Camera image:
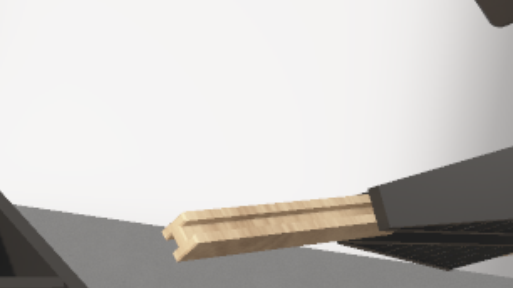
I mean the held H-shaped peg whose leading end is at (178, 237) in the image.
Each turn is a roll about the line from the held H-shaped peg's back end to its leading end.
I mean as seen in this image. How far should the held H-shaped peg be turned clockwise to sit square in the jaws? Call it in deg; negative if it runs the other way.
+17
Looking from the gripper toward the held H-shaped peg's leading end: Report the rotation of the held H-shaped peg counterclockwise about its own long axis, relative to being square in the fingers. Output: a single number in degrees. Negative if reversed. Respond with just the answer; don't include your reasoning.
-17
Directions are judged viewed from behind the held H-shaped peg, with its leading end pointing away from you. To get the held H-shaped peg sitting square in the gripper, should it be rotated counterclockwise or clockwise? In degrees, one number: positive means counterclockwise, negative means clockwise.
+17
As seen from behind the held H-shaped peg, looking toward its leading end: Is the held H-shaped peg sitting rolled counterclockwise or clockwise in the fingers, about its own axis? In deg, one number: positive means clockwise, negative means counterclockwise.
+17
